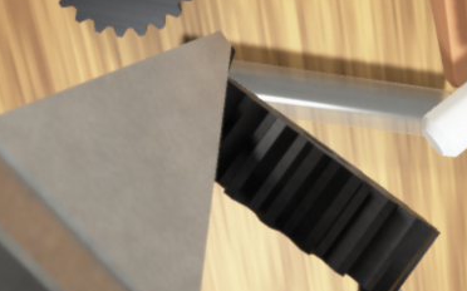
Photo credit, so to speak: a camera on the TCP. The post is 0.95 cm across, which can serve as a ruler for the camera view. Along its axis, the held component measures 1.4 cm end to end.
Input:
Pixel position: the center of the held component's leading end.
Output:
[326, 149]

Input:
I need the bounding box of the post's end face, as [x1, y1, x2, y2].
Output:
[421, 128, 443, 155]

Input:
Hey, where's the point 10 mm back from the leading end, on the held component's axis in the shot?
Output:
[294, 193]

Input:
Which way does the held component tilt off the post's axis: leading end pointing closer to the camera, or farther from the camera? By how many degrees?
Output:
closer, 7°

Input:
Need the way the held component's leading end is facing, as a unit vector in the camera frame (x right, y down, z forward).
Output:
[0.59, -0.81, -0.01]

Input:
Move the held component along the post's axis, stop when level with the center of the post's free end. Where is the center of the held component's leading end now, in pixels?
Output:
[395, 95]

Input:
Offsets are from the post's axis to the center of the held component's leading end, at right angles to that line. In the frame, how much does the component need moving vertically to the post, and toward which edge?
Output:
11.0 mm, toward the bottom edge

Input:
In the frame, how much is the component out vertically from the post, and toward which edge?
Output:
11.0 mm, toward the top edge

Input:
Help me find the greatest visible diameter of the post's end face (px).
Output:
33 px

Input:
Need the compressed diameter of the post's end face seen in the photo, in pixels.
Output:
6 px

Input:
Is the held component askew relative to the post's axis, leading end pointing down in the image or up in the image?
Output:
up

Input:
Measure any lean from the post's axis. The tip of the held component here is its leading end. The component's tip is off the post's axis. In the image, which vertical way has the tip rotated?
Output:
Up

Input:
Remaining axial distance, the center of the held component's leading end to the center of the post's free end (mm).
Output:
16.1 mm

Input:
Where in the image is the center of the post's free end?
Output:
[432, 142]
